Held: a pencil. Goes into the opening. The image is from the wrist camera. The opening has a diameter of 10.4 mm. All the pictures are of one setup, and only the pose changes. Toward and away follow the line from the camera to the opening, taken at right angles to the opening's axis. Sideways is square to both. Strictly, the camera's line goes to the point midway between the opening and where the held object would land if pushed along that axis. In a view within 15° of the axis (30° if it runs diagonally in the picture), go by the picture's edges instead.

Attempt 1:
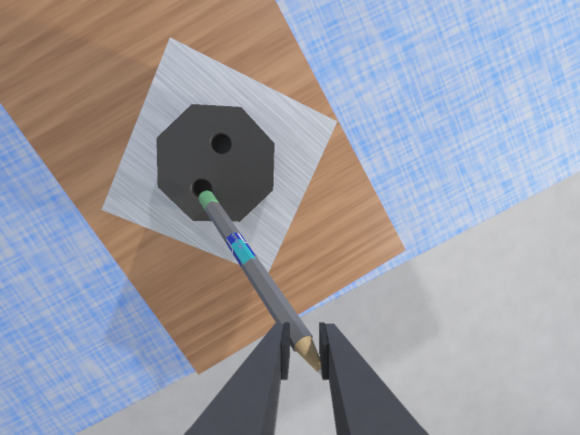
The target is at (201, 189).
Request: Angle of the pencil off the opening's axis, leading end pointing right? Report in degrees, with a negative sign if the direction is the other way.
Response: -24
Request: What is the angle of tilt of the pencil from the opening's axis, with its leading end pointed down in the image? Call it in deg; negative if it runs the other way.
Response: -24

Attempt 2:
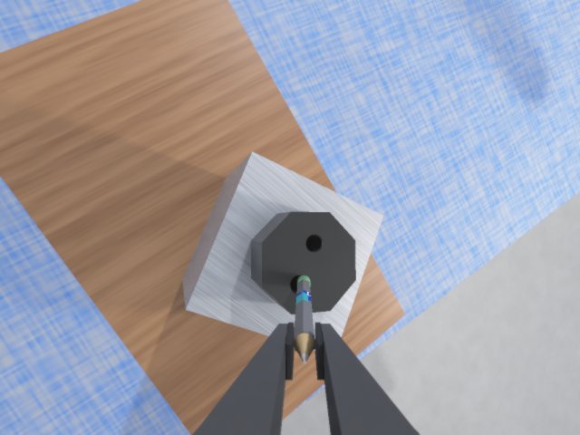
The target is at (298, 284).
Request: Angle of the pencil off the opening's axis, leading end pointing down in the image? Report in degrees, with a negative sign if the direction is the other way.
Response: -11
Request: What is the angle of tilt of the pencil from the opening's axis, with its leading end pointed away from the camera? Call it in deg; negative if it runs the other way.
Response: +18

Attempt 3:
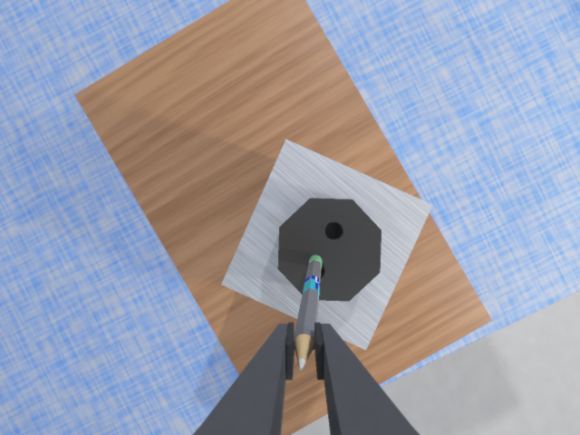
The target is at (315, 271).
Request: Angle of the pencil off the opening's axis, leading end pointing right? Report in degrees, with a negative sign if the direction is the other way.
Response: +4
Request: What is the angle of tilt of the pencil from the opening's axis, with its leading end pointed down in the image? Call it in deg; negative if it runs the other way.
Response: -7

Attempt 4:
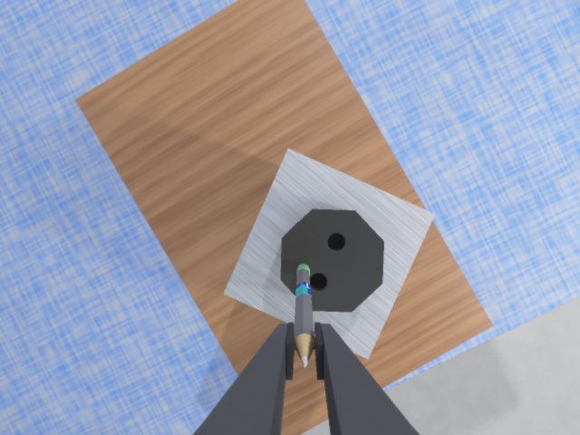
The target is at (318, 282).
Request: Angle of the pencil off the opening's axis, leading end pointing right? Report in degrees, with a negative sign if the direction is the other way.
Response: 0
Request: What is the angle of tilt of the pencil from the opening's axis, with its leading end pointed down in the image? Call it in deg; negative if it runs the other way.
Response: -4

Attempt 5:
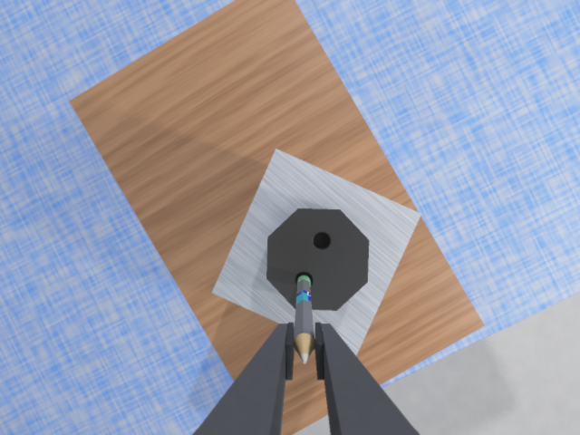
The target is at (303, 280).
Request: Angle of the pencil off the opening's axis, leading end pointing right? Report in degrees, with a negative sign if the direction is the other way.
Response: 0
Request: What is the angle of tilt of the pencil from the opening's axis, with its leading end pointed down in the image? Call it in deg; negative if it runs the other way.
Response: 0

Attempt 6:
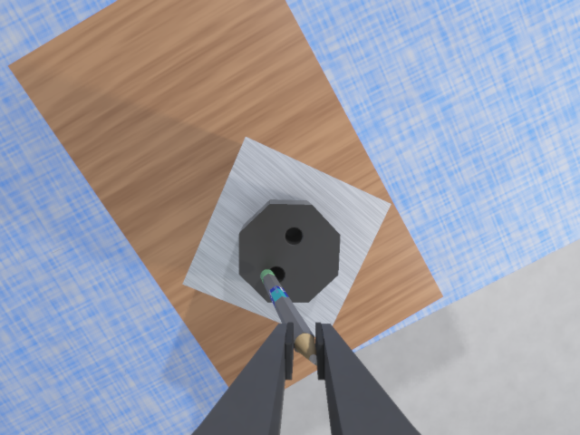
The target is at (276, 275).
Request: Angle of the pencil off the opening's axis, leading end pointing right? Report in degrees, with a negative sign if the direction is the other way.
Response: -8
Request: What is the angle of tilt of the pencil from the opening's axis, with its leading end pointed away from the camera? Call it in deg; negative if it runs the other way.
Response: +5

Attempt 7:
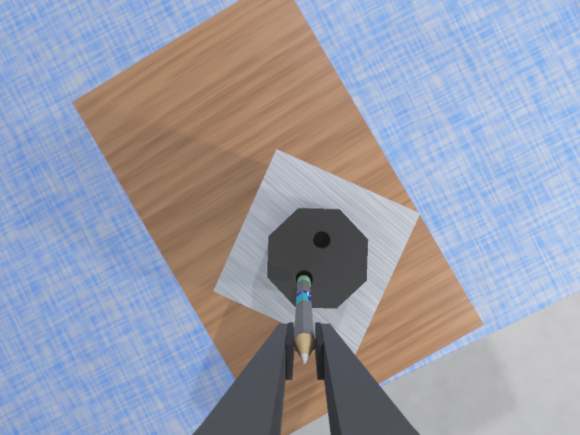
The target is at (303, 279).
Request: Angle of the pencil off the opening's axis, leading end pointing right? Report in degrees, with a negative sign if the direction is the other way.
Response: 0
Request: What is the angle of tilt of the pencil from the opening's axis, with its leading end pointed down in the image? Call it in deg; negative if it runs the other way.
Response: 0

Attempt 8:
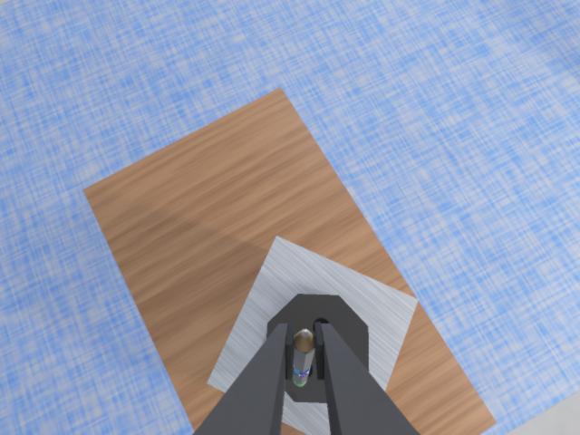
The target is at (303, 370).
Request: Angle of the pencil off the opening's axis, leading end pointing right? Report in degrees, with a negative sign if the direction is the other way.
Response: -1
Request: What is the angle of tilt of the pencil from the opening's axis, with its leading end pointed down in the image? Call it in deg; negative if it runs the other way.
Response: +19
